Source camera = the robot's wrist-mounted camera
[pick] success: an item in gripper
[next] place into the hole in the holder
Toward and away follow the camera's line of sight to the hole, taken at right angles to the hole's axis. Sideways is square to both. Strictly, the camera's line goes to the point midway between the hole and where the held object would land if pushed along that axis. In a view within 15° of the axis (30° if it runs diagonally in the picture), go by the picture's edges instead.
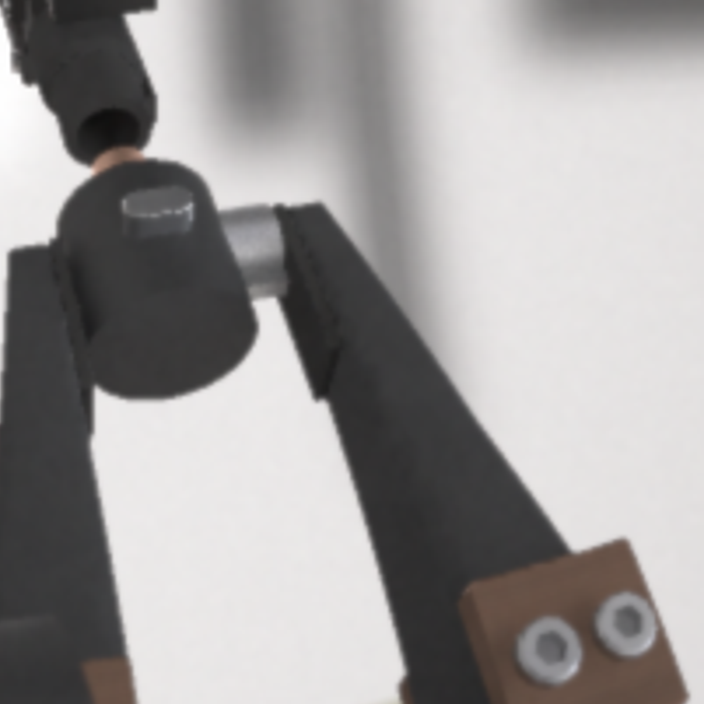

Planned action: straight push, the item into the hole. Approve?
Yes. It's lined up and straight, so guide it straight in.
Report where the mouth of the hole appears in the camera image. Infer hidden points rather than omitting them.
(108, 133)
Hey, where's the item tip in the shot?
(119, 169)
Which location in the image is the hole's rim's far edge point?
(115, 156)
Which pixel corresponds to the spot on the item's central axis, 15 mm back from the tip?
(144, 251)
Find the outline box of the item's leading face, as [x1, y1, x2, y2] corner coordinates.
[90, 146, 148, 191]
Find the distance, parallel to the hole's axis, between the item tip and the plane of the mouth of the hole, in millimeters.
7 mm
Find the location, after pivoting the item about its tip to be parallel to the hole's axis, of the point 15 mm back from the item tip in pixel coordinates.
(144, 251)
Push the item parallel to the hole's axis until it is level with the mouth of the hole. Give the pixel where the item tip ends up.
(108, 134)
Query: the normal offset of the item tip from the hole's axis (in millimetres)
0 mm
